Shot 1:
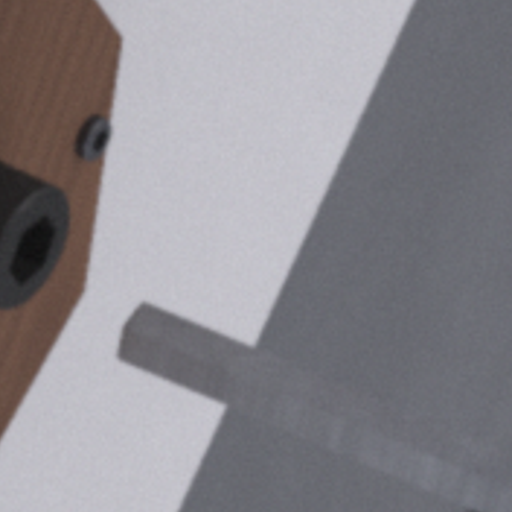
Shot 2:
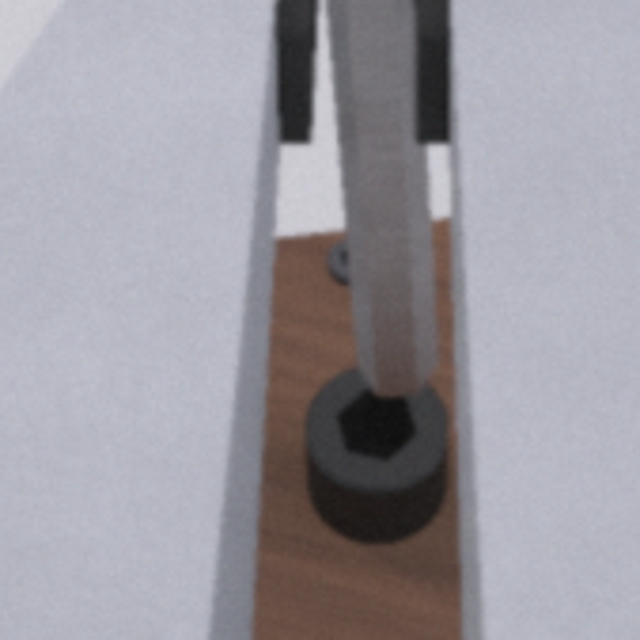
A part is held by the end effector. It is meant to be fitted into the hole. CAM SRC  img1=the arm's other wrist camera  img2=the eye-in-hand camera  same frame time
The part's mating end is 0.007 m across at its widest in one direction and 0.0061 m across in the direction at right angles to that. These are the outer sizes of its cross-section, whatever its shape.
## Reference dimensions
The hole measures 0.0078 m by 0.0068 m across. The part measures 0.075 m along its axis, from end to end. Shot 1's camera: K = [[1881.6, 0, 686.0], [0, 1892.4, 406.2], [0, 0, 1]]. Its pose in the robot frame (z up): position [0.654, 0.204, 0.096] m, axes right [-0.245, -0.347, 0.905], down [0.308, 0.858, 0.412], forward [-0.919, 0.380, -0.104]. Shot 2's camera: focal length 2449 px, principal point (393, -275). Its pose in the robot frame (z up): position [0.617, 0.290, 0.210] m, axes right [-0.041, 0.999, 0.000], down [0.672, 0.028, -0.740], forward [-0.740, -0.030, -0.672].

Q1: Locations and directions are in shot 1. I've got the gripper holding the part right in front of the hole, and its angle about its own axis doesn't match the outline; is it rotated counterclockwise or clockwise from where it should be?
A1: It's rotated 14° counterclockwise from where it should be.
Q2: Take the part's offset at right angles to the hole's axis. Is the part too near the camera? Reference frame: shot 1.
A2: Yes
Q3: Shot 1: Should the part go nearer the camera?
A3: No
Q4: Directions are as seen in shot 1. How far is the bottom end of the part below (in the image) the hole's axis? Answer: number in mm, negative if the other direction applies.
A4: 3.0
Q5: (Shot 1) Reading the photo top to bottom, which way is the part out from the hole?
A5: Toward the bottom
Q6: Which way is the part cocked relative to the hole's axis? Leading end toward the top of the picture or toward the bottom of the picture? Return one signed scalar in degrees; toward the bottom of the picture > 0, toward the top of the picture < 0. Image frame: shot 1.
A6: 2
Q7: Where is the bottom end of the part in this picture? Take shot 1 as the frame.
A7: (133, 332)
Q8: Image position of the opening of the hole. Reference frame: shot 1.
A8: (33, 250)
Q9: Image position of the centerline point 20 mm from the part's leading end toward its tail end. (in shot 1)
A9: (319, 409)
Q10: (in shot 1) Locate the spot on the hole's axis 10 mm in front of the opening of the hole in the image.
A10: (121, 291)
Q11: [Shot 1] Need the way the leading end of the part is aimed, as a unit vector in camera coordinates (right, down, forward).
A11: [-0.92, -0.37, 0.11]
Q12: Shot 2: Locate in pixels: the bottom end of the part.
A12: (398, 367)
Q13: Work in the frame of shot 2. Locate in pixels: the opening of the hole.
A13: (376, 424)
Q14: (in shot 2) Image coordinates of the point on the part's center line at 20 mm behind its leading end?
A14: (388, 226)
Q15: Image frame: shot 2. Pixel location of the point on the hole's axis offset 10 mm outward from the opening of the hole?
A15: (376, 362)
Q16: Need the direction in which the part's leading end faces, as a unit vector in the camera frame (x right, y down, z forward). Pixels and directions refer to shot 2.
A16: [0.04, 0.74, 0.67]
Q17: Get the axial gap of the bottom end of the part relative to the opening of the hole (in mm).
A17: 13.5 mm
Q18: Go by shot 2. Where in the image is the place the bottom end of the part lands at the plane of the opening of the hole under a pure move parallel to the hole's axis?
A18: (398, 451)
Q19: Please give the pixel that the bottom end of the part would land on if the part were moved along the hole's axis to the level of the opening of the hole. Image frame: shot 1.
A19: (12, 275)
